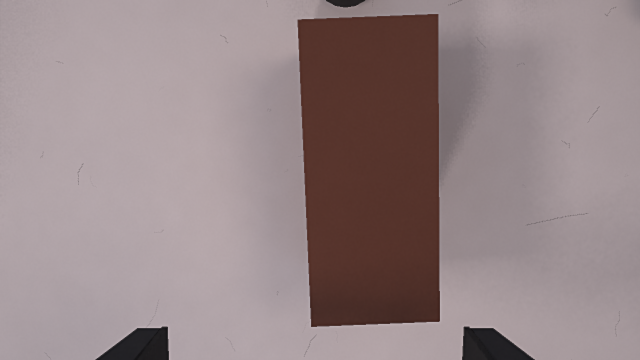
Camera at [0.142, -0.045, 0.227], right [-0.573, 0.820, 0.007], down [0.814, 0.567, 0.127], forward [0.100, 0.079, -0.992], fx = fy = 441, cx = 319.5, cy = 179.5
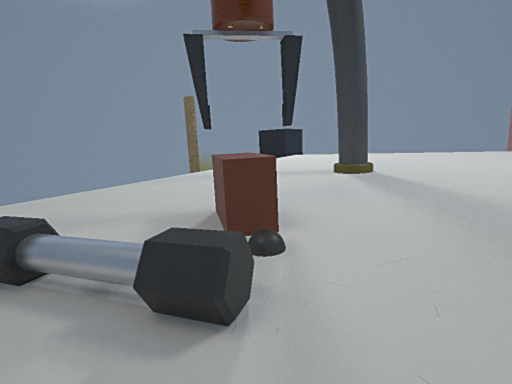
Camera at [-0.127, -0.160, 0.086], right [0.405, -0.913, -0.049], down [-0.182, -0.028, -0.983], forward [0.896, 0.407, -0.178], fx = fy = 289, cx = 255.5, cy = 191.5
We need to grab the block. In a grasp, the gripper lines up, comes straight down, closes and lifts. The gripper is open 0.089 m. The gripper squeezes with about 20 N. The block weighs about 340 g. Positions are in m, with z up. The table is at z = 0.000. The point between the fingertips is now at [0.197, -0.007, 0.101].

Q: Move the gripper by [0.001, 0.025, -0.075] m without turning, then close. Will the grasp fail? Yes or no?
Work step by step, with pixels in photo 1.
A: Open fingertips: [265, 296] and [451, 296]
Their height above the table: 0.026 m
Way in: clear.
The fingers overlap it by 0.045 m from their tips.
They only catch its edge, so the first finger pushes it aside.
Answer: Yes

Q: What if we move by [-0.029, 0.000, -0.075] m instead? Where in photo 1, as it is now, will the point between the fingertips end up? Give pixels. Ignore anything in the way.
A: [352, 216]
